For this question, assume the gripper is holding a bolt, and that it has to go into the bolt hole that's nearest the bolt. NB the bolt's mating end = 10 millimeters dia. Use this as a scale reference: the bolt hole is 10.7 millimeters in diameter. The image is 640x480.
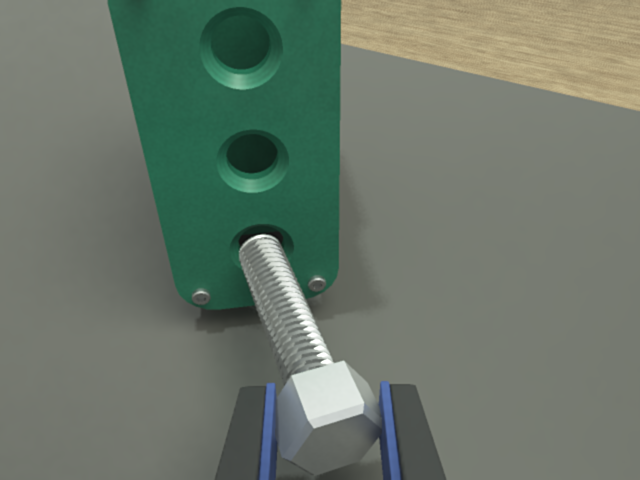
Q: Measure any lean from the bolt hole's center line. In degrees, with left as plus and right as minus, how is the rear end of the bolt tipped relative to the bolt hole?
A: -10°

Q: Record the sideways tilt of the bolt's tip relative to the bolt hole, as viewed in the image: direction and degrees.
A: Left, 10°

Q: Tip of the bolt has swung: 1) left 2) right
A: 1

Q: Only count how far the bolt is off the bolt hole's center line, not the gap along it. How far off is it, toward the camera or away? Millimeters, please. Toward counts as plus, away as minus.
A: +1 mm

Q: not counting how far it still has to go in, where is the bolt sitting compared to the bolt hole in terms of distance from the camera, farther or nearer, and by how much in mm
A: nearer, 1 mm
